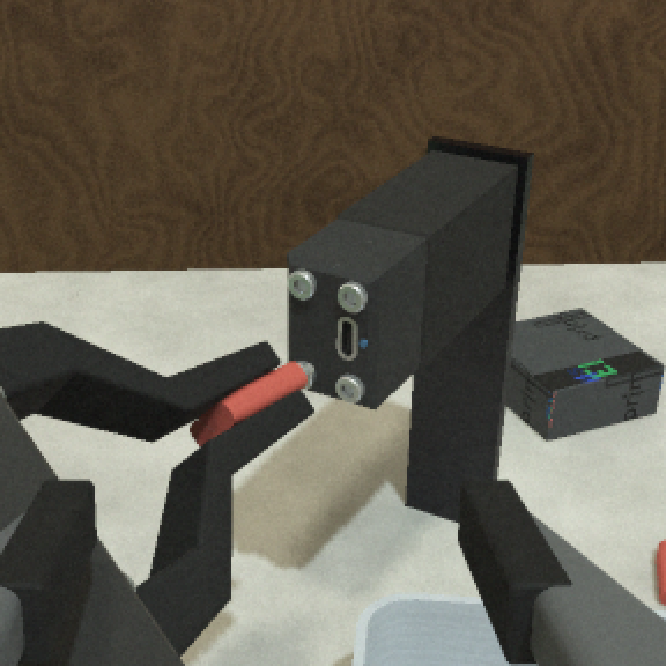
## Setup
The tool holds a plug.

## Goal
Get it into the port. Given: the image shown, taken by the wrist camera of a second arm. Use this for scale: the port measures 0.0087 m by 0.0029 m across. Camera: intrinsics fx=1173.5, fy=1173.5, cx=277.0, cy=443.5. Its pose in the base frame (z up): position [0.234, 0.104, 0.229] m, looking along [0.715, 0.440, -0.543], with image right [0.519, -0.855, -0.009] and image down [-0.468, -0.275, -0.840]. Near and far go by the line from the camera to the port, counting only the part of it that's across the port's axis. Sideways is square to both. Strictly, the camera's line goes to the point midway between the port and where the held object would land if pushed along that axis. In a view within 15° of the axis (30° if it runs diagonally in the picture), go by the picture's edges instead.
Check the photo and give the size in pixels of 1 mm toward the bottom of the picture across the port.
4.4
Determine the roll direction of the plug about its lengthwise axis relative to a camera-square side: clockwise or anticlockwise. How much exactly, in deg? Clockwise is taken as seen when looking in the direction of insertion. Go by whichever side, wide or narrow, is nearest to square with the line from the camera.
anticlockwise, 7°
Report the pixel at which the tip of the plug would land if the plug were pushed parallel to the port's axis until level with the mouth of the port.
(347, 336)
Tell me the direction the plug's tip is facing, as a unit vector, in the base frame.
[0.99, -0.05, -0.13]
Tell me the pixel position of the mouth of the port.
(347, 338)
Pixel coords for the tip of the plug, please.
(301, 375)
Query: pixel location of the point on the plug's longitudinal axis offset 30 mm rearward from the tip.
(218, 421)
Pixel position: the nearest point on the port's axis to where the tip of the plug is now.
(301, 377)
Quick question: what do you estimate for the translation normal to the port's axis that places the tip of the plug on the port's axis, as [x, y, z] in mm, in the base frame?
[0.0, 0.1, -0.6]
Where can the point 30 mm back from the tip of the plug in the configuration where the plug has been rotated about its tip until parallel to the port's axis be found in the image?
(224, 440)
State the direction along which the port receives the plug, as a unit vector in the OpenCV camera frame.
[0.52, -0.47, 0.72]
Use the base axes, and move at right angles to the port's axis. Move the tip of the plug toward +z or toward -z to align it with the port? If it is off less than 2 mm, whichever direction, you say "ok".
ok
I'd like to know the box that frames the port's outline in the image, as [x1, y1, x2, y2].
[341, 321, 353, 355]
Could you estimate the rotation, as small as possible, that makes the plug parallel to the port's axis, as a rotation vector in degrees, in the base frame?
[0, -7, 3]
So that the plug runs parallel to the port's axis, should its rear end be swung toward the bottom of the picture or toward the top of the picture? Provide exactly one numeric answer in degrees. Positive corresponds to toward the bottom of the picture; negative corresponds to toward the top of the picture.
7
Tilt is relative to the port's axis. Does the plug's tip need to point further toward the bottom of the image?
No
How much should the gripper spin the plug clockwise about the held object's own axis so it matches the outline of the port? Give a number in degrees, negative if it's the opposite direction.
-43
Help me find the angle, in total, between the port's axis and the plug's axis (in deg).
8°
